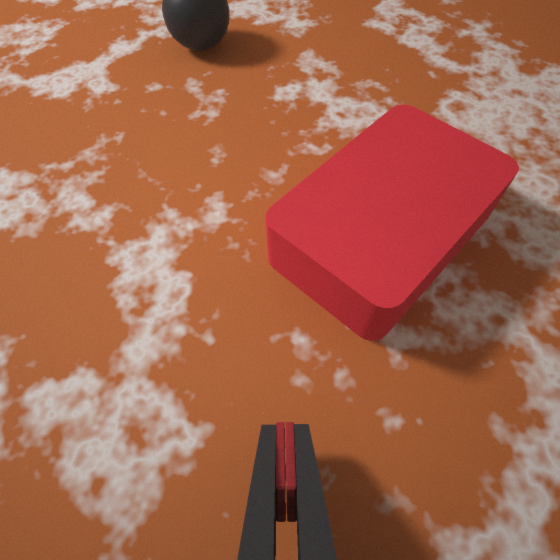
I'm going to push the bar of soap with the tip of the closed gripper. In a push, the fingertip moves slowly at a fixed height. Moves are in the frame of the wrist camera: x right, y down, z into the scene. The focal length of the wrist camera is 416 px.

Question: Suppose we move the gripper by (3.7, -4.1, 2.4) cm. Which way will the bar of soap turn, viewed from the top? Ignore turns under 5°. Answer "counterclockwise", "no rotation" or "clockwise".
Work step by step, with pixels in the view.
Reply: The push goes from (285, 436) to (393, 287).
In the view, it goes mostly up.
The center of mass is at (389, 212). Projected to the push's height, it's at (387, 219).
The push's line passes right of the center of mass.
Pushing up, right of the center of mass, turns it counterclockwise.
Answer: counterclockwise
